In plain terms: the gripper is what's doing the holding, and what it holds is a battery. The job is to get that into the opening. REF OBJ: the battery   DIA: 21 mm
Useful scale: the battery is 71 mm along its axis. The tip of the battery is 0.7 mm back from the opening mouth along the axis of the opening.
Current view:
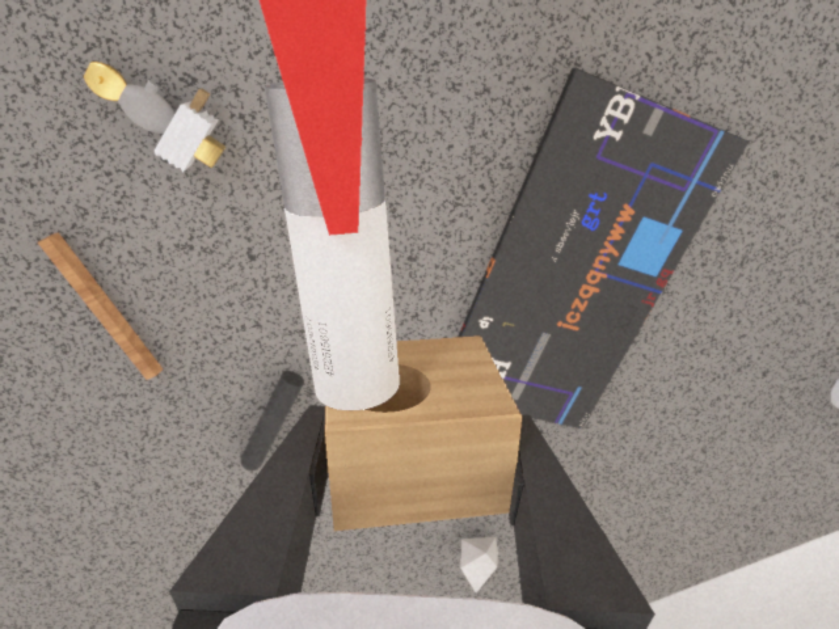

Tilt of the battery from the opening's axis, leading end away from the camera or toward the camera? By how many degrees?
Away, 1°
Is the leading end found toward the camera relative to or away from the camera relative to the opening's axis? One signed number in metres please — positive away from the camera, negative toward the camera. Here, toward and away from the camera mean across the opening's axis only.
-0.0001
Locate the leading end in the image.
x=357, y=385
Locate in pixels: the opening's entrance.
x=387, y=386
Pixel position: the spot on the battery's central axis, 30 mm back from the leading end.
x=344, y=275
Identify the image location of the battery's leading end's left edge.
x=315, y=389
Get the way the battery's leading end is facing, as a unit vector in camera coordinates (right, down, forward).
[0.05, 0.89, 0.46]
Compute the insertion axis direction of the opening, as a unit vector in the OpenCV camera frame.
[-0.01, 0.90, 0.44]
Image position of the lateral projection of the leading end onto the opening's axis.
x=387, y=383
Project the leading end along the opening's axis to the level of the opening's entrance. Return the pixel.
x=357, y=388
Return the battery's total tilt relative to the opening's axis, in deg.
3°
